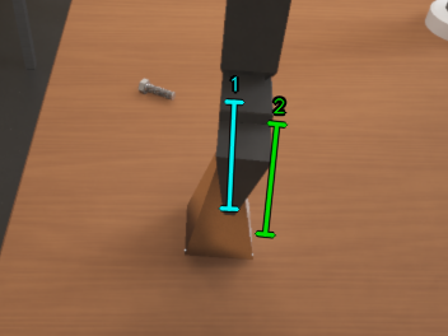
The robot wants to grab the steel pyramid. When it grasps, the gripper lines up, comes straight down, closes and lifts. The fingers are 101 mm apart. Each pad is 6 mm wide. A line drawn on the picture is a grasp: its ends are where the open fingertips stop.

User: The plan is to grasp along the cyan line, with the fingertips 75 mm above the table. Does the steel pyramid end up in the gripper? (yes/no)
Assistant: yes
